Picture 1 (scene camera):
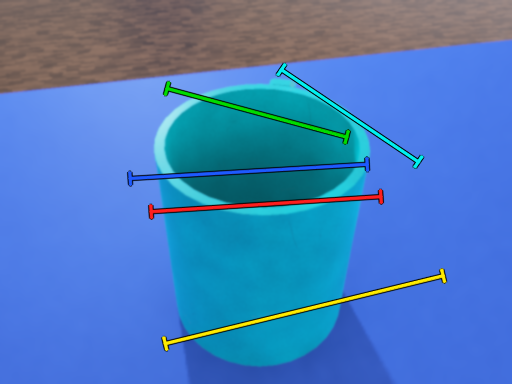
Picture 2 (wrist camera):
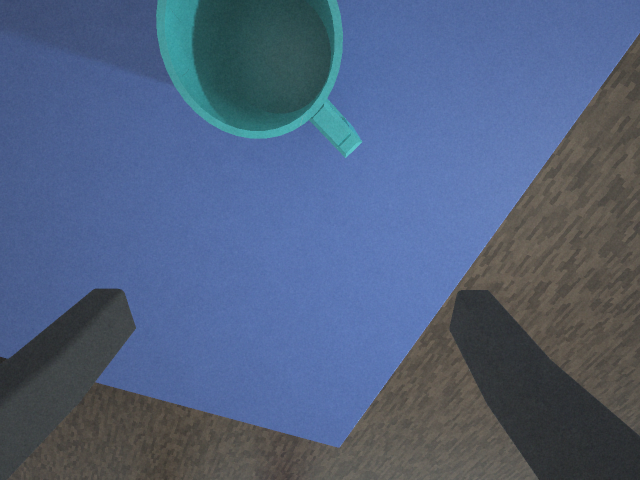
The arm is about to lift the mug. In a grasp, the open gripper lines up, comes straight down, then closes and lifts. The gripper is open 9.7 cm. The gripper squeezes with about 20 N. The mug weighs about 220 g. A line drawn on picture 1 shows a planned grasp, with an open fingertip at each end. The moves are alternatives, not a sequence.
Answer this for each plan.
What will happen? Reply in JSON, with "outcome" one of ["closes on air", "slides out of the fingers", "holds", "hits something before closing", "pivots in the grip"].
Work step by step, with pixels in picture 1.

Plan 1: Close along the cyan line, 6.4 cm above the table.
Open fingertips: [281, 69] and [418, 161]
Way in: clear.
Between the pads: nothing. They close 0.9 cm to the side of it.
Answer: {"outcome": "closes on air"}

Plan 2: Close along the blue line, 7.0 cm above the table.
Open fingertips: [130, 178] and [367, 164]
Way in: clear.
The fingers overlap it by 2.2 cm from their tips.
Width at the pads: 7.7 cm
Once gripped, the pads press on it head-on.
Weight: about 220 g
Center of mass: [261, 226], 0.3 cm horizontally from the middle of where it's gripped
The pads can hold that.
Answer: {"outcome": "holds"}

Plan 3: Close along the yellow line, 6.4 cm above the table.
Open fingertips: [165, 343] and [443, 275]
Way in: clear.
Between the pads: nothing. They close 1.0 cm to the side of it.
Answer: {"outcome": "closes on air"}
